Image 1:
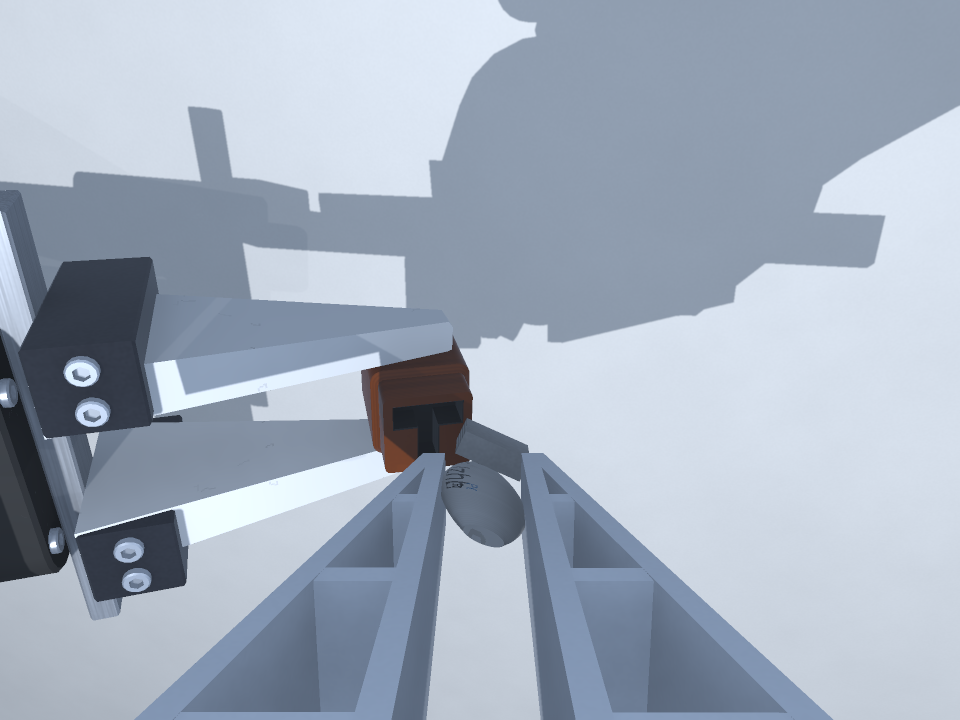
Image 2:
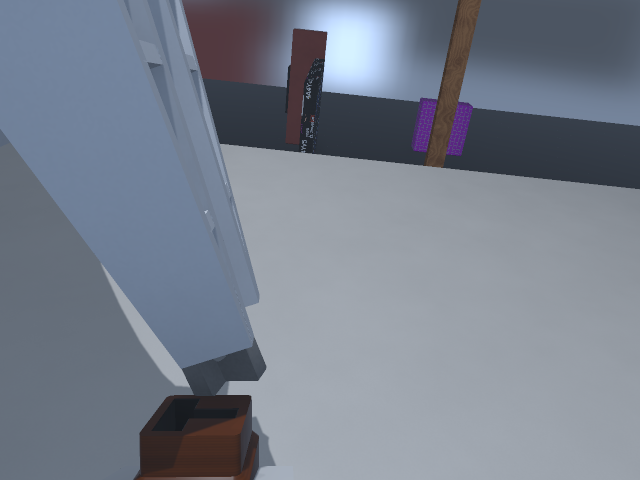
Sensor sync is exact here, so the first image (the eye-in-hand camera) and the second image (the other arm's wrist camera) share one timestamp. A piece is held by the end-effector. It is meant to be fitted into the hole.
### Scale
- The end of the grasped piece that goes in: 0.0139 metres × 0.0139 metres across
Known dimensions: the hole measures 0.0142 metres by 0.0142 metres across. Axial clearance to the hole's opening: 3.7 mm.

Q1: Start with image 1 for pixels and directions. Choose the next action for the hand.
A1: Tilt the piece's tail end 8° to the right and 22° away from the viewer, pivoting on its tip. Roll it 25° anticlockwise, as seen from its tail end. Move the piece 9 mm to the left and 9 mm toward the viewer. Then push it straight in.
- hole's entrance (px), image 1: (428, 433)
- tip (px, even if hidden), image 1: (483, 459)
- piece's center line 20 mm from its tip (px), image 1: (483, 497)
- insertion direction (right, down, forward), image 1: [-0.25, -0.49, 0.84]
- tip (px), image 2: (237, 375)
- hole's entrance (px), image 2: (200, 413)
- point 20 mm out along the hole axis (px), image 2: (199, 313)
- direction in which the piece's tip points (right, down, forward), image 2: [0.30, 0.90, 0.31]
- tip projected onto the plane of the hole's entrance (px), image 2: (237, 391)
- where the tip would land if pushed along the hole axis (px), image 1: (478, 448)
